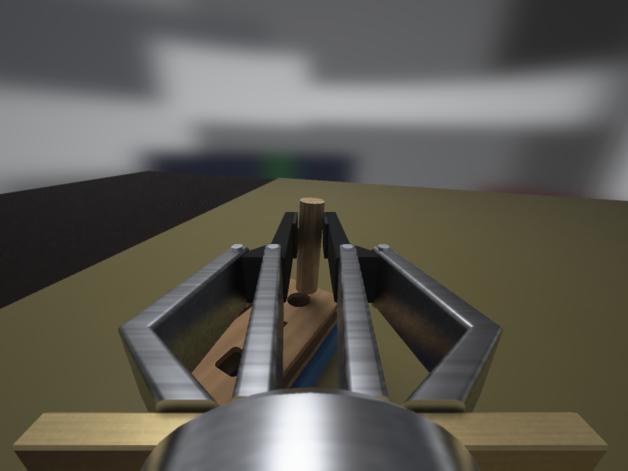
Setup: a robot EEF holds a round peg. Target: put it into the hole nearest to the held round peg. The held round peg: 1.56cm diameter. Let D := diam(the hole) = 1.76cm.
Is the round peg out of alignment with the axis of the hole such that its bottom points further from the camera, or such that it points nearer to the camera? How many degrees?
0°
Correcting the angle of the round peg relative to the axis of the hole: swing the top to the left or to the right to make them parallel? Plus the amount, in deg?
Left, 2°
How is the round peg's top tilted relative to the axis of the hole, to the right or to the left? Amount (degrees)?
Right, 2°
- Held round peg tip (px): (306,287)
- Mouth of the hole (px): (299,299)
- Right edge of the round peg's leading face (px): (317,288)
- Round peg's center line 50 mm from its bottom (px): (310,222)
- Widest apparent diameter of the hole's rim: 24 px
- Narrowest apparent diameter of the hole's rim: 15 px
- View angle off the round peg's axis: 56°
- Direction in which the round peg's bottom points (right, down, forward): [-0.06, 0.93, 0.36]
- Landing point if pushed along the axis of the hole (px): (306,300)
